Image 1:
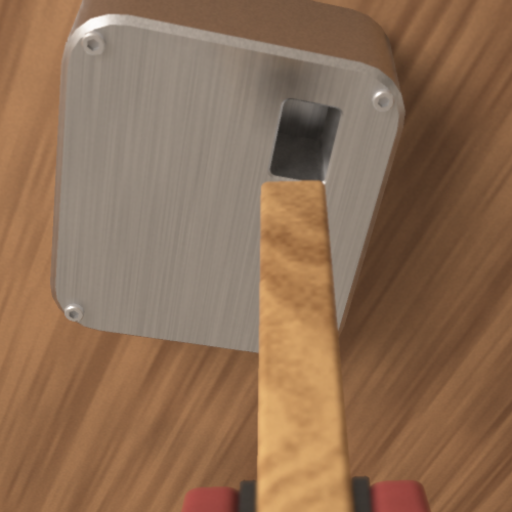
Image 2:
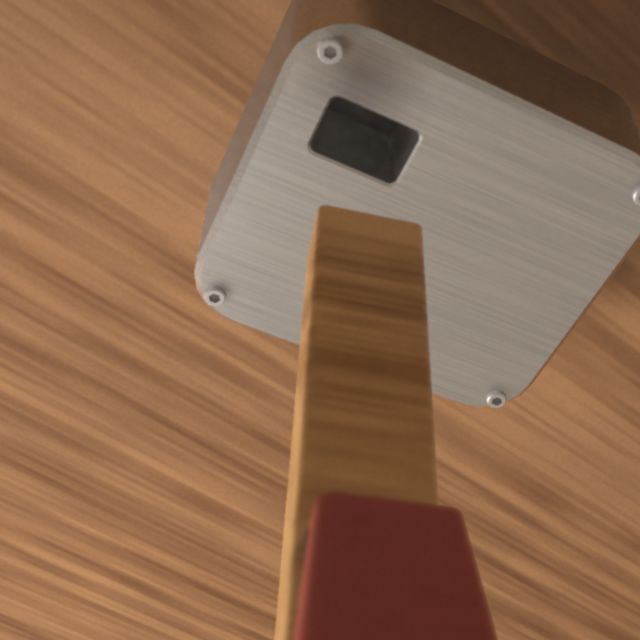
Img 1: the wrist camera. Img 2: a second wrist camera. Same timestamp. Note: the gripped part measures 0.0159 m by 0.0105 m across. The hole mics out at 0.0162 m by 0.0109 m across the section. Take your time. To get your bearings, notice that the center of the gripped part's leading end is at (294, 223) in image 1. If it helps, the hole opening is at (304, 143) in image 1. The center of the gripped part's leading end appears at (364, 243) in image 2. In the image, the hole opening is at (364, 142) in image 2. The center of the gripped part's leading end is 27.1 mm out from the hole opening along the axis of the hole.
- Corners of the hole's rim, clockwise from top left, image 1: (284, 99), (342, 110), (323, 185), (268, 175)
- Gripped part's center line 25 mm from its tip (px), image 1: (297, 311)
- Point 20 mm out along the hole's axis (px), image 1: (307, 199)
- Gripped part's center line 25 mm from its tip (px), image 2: (362, 345)
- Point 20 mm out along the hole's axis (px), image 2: (366, 205)
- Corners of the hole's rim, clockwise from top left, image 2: (333, 95), (422, 134), (393, 187), (307, 150)
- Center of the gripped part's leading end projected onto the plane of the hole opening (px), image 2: (362, 155)
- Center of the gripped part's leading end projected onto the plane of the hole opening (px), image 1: (291, 145)

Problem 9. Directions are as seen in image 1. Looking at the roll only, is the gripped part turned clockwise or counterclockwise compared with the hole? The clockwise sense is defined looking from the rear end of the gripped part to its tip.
Counterclockwise

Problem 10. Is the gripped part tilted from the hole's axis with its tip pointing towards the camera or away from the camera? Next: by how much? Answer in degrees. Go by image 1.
1.1 deg away

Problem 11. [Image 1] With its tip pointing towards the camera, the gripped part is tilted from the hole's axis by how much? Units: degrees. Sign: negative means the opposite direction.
-1.1
